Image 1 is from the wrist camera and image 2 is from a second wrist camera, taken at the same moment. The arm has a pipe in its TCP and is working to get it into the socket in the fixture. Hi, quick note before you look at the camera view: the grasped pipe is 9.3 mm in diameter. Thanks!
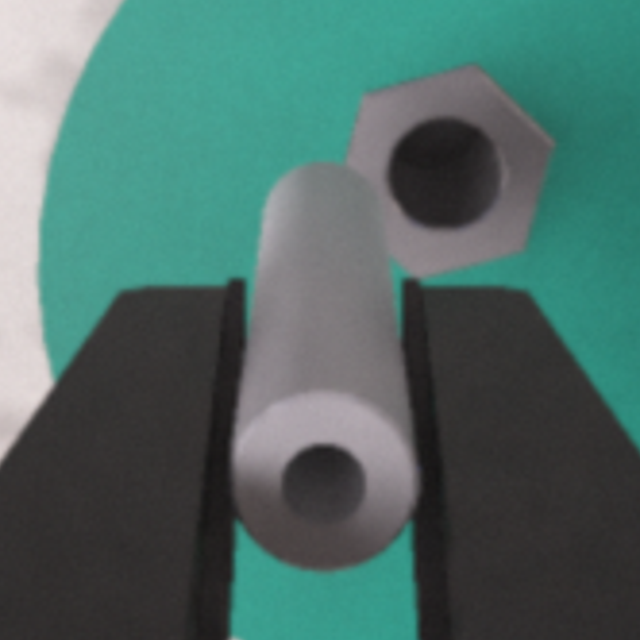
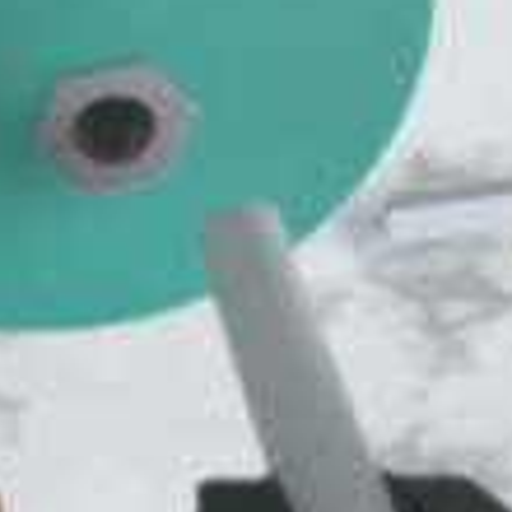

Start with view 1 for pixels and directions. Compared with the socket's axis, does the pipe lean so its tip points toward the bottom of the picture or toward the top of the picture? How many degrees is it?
0.0°

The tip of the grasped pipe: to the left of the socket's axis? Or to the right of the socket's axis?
Left

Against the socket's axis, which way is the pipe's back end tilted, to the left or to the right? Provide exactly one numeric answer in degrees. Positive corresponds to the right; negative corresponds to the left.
0.0

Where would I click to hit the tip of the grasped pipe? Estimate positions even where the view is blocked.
[323, 220]

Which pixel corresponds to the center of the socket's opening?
[445, 174]

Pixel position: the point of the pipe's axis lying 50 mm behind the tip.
[323, 427]

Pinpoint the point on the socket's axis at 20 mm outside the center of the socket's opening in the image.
[460, 226]

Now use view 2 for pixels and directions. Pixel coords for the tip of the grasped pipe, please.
[238, 235]

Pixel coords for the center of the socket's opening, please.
[113, 131]

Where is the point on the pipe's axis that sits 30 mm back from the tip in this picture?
[312, 446]

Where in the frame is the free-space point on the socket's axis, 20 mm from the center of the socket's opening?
[143, 242]

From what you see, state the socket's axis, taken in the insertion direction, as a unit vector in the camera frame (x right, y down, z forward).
[-0.05, -0.53, 0.84]

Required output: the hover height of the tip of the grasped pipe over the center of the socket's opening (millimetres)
19 mm

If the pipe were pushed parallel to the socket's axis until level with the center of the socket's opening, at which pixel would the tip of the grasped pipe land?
[202, 132]

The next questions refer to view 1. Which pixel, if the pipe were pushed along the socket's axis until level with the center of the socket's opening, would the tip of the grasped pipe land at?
[323, 172]
